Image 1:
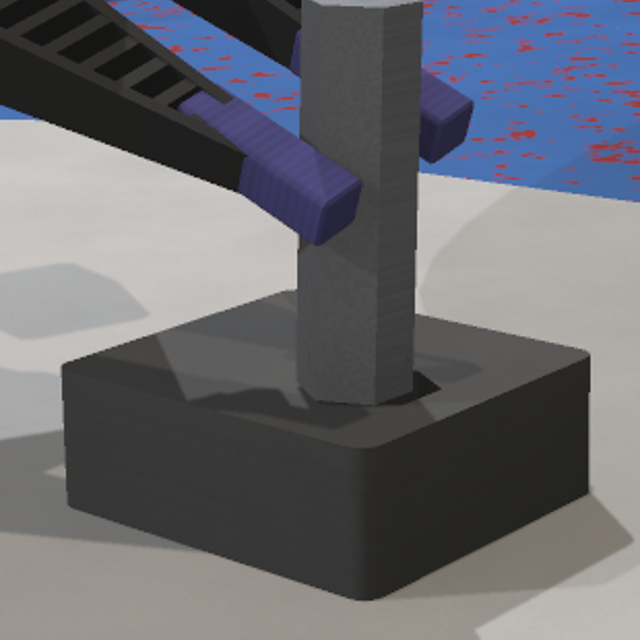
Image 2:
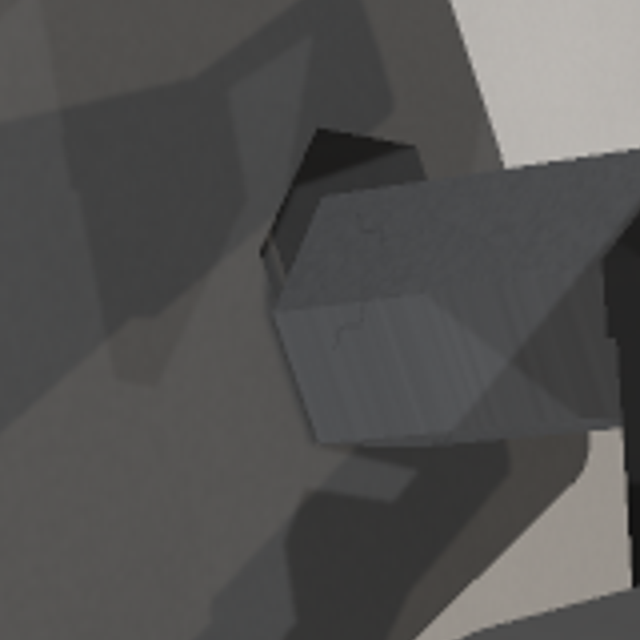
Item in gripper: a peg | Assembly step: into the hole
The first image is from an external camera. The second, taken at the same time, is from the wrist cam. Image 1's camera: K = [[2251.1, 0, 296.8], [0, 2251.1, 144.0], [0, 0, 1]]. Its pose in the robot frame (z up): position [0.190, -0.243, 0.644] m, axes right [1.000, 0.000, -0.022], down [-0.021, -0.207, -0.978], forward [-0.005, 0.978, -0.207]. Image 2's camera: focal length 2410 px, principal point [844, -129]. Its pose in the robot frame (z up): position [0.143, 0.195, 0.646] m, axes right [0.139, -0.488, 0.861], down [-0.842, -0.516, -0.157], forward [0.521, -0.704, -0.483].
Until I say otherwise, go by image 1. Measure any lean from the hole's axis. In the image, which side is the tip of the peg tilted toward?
Left
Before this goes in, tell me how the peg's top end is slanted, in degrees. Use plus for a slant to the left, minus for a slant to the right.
-2°
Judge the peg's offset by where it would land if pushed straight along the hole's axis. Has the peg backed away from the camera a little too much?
No
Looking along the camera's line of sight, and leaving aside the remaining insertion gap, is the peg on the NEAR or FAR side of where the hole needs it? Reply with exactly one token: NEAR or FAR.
NEAR
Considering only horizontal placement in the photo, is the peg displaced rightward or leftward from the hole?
It's displaced leftward.
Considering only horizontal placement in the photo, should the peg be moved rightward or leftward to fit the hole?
It should be moved rightward.
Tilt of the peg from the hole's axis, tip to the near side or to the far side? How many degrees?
1 degree to the far side
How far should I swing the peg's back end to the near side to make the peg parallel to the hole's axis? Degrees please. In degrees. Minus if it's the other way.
-1
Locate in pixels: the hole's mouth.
[378, 386]
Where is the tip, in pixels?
[353, 386]
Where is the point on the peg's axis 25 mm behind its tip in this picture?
[357, 226]
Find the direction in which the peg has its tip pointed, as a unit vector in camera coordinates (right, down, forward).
[-0.01, 0.97, 0.22]
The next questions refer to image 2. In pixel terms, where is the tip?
[366, 323]
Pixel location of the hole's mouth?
[364, 265]
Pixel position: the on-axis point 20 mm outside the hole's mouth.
[610, 240]
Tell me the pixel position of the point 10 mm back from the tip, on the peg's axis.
[489, 308]
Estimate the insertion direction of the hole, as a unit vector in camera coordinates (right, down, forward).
[-0.86, 0.16, 0.48]
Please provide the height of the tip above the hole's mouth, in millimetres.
0.5
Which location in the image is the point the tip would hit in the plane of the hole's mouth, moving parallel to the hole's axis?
[360, 323]
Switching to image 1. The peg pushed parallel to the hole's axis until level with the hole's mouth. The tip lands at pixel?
[354, 389]
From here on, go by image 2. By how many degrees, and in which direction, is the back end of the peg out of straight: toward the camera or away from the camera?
2°, away from the camera
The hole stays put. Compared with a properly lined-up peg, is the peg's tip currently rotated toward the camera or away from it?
The tip is rotated 2° toward the camera.
